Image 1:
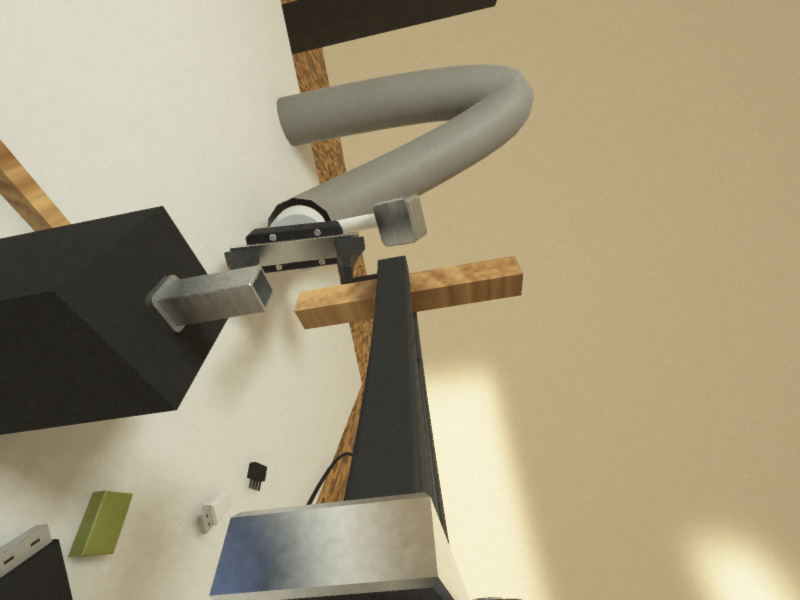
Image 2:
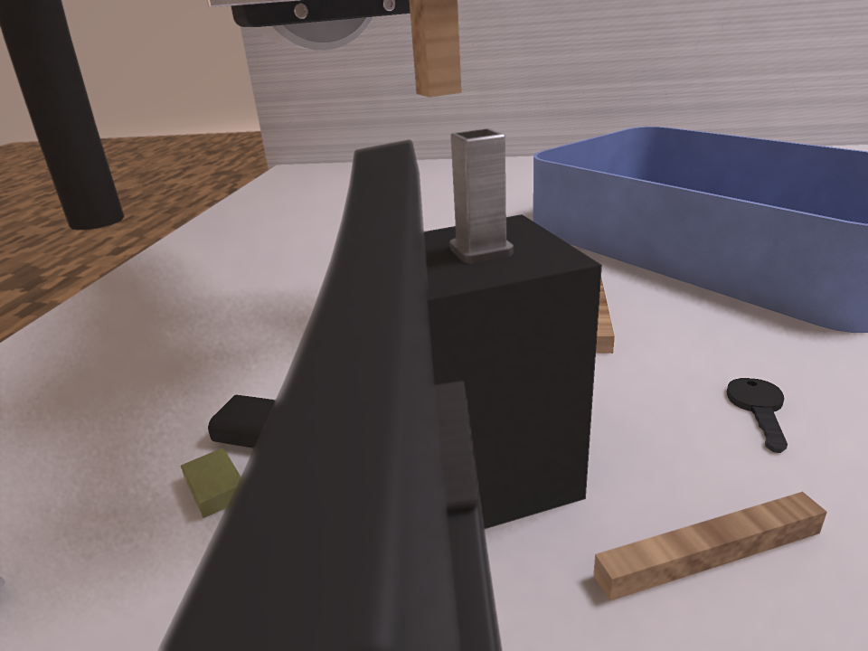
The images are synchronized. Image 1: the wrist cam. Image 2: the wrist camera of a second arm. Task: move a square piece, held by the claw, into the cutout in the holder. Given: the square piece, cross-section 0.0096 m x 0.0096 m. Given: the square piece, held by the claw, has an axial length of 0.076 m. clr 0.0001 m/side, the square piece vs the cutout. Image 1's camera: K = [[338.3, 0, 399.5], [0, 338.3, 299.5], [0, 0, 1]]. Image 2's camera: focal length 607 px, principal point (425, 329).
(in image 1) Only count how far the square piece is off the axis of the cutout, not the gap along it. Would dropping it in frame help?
No
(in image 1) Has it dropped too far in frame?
Yes
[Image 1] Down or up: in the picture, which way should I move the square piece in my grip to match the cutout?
up
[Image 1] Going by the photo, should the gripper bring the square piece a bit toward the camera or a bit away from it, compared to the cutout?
A bit toward the camera, 2.2 mm.
